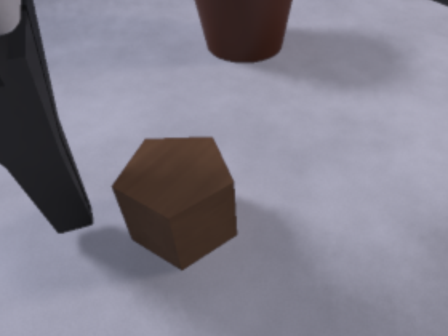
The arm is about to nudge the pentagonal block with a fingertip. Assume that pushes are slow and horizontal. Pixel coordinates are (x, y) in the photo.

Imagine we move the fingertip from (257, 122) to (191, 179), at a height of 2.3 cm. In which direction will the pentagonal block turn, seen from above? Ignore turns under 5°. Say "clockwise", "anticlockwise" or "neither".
neither
